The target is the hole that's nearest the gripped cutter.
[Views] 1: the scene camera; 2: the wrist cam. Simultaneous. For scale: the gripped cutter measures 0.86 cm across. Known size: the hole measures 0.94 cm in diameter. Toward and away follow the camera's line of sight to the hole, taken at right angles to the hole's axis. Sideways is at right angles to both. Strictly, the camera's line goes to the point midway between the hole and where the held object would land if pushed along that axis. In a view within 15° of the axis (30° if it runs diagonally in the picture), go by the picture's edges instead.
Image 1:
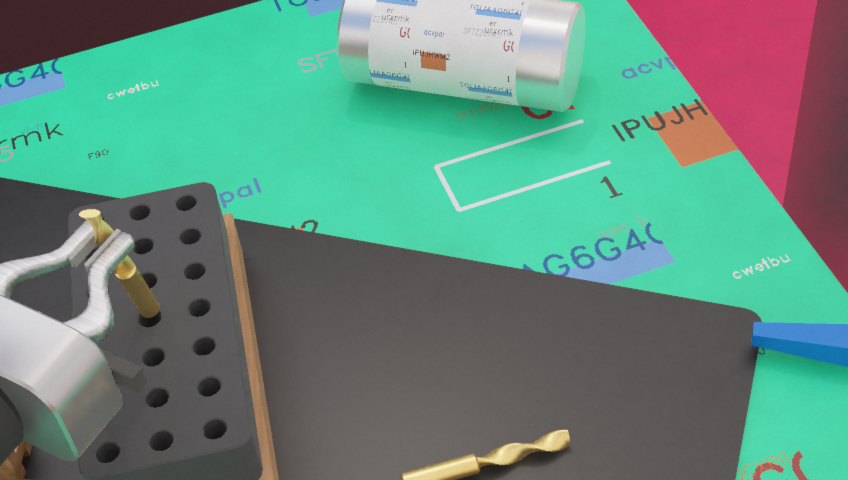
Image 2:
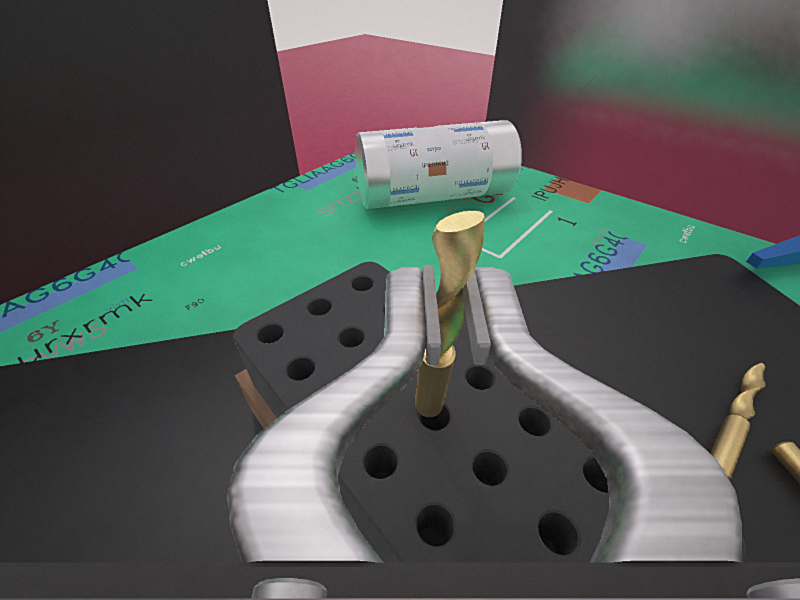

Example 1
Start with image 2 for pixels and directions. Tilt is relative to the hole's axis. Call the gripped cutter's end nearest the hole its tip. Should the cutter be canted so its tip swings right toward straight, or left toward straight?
Right
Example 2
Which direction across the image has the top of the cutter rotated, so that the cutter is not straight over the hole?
Right
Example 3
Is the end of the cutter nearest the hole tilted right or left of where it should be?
left
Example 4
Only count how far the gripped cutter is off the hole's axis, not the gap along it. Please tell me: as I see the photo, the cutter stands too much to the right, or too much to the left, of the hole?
Too much to the left
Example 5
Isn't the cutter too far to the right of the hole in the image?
No
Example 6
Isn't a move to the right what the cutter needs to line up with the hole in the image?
Yes
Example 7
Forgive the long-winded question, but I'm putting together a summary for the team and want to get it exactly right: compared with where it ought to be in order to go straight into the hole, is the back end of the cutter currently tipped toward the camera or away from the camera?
Toward
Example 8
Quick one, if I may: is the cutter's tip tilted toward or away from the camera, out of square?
Away
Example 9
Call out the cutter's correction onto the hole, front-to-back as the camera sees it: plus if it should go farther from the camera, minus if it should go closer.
-3 mm
